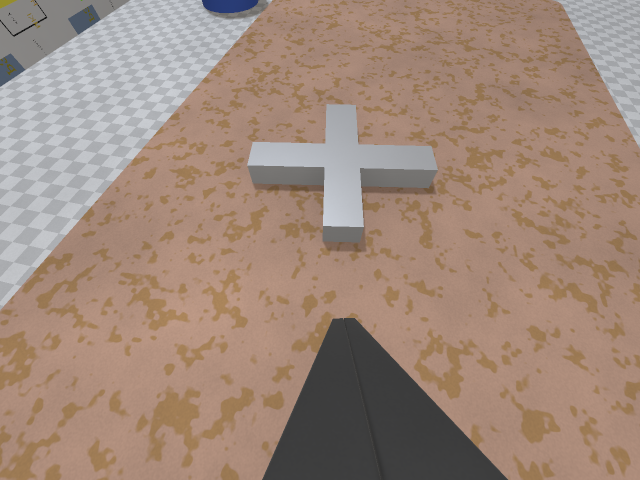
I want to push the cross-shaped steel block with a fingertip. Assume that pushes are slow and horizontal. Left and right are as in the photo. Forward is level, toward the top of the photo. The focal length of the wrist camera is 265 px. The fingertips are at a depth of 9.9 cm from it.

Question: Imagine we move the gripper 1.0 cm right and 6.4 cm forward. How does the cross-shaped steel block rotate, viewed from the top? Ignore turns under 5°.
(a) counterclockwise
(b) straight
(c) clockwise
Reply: a

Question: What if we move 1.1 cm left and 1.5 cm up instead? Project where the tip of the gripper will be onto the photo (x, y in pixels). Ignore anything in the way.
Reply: [311, 313]

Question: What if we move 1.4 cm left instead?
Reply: [305, 324]

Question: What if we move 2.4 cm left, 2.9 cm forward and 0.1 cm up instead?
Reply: [284, 253]

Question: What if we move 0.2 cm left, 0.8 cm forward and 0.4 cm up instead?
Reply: [338, 300]
